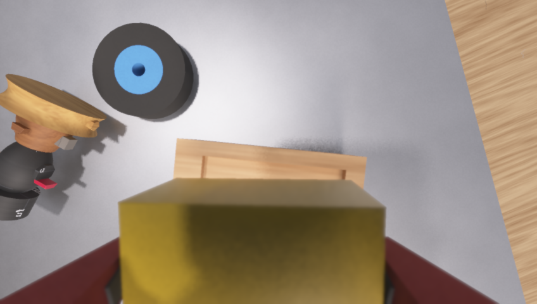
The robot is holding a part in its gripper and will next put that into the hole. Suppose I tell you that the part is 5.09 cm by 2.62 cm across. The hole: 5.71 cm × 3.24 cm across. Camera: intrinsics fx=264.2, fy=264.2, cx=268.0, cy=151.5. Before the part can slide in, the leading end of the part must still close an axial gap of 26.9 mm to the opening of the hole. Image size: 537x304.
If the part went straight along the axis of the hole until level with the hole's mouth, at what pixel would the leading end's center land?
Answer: (263, 202)
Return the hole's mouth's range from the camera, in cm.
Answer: 10.7 cm
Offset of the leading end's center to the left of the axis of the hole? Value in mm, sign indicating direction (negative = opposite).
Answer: +2.8
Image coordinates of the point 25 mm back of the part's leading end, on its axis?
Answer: (249, 265)
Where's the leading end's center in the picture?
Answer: (261, 222)
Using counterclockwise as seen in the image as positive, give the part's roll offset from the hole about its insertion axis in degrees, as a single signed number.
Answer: 6
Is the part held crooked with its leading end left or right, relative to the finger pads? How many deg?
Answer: Right, 4 degrees
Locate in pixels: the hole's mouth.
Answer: (270, 203)
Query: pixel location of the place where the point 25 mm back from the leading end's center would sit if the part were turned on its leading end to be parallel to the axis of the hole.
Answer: (258, 259)
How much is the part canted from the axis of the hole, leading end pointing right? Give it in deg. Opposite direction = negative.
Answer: +4
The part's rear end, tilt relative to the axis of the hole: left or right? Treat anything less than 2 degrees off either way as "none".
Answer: Left
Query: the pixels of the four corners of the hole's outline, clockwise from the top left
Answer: (202, 155), (346, 169), (337, 250), (195, 236)
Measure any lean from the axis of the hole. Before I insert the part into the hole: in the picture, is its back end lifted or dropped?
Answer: Dropped
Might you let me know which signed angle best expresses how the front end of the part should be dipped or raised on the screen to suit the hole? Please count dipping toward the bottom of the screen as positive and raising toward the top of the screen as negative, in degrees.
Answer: +3°
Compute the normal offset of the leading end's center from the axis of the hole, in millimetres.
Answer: 2.8 mm
